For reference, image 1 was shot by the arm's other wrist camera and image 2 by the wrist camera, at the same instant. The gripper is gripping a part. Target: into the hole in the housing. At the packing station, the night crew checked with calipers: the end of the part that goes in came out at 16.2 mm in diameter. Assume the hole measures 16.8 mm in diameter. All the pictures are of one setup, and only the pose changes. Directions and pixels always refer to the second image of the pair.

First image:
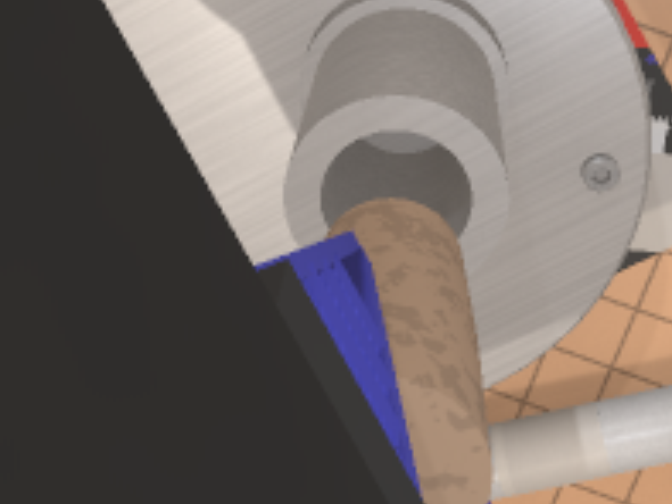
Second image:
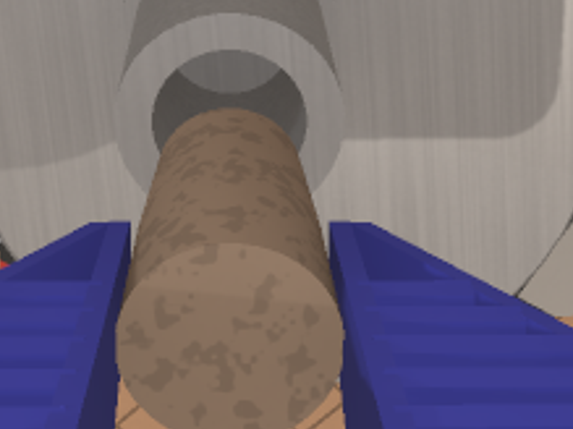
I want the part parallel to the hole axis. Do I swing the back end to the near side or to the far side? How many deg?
0 deg

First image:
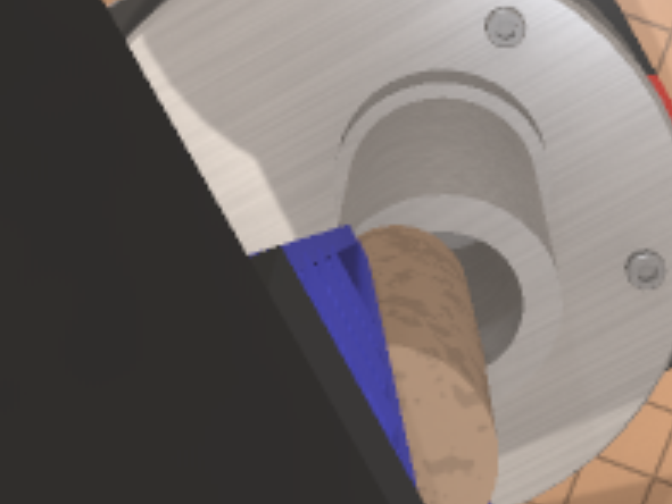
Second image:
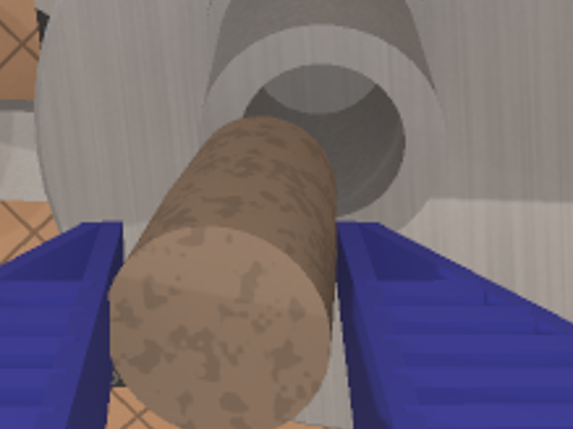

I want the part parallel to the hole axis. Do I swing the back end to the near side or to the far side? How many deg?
far side, 2 deg
